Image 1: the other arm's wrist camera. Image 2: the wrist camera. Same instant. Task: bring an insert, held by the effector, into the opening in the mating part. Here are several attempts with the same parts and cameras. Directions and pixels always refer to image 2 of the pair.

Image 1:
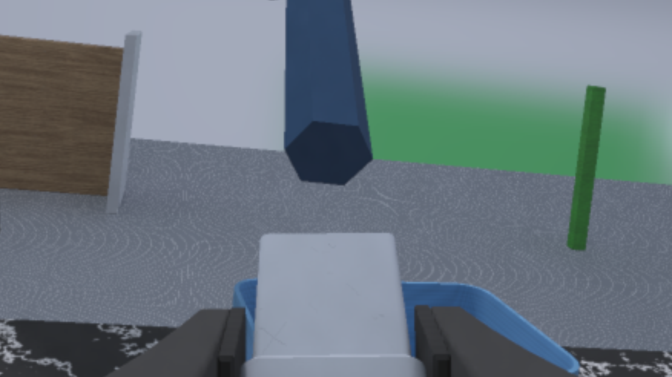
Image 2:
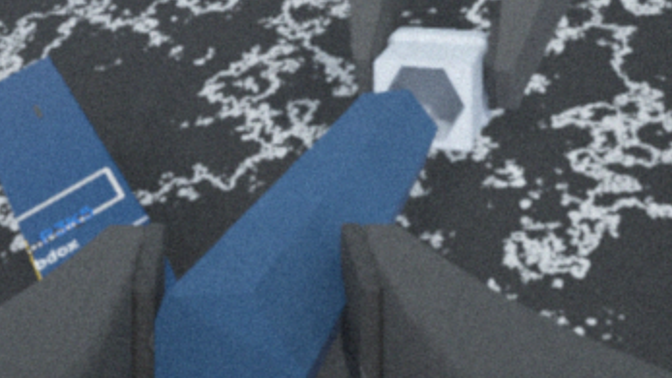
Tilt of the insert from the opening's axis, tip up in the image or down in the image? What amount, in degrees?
down, 2 degrees
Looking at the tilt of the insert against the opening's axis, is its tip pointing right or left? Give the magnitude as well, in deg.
left, 1 degree
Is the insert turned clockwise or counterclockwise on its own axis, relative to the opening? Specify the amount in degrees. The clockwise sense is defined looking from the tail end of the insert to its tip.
counterclockwise, 10 degrees
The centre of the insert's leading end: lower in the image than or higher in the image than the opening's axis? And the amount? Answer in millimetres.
higher, 1.7 mm
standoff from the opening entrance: 28.8 mm

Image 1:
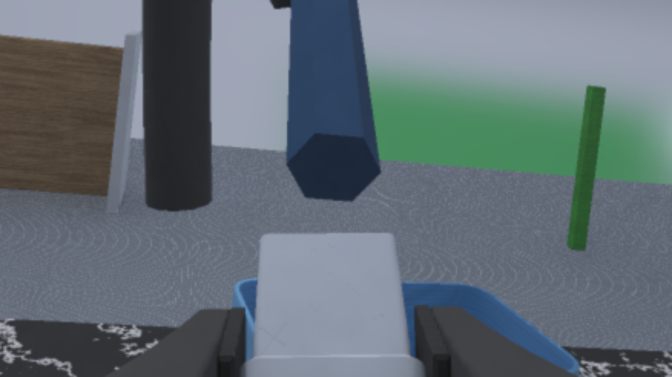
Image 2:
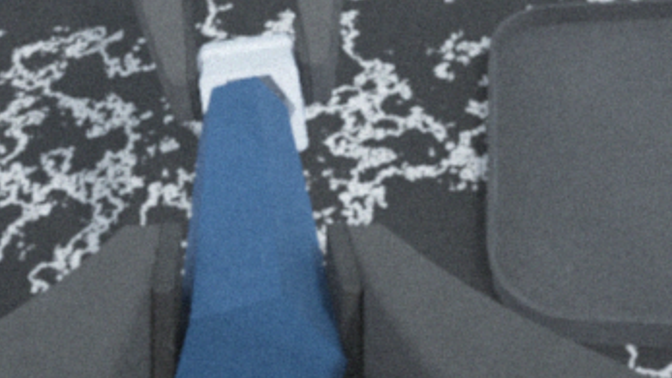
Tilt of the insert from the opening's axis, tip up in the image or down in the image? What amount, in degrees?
0 degrees
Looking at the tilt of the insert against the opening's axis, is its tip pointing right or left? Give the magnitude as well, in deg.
0 degrees
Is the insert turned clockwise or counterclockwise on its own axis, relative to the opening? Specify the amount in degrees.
counterclockwise, 7 degrees
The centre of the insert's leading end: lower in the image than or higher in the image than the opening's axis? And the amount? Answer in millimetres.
higher, 4.3 mm
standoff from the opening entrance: 21.0 mm

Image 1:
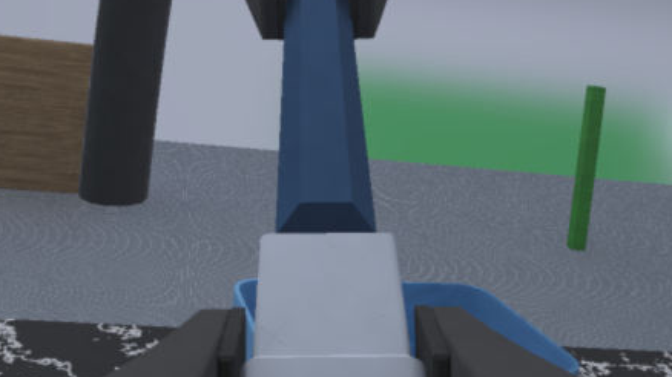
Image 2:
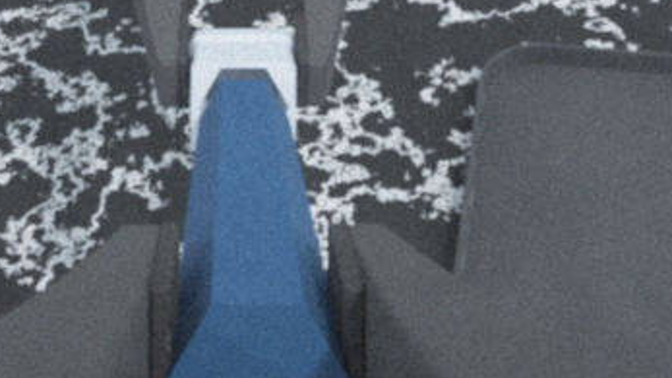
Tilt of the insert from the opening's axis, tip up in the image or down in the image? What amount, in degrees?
0 degrees
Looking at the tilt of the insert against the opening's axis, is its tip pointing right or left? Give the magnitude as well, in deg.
0 degrees
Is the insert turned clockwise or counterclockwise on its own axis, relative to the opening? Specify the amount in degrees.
0 degrees
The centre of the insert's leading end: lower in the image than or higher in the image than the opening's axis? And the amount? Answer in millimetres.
0.0 mm
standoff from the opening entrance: 8.8 mm

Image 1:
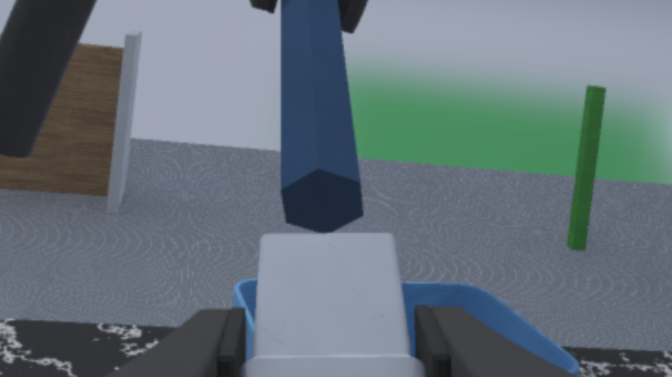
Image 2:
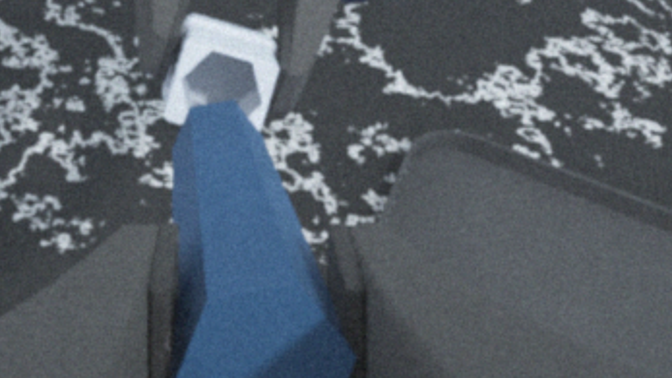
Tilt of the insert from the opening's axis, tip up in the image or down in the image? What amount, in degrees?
down, 2 degrees
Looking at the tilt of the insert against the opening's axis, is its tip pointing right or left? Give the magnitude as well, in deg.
left, 2 degrees
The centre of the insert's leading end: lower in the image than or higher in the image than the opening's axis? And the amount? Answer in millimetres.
lower, 5.0 mm
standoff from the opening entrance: 22.8 mm
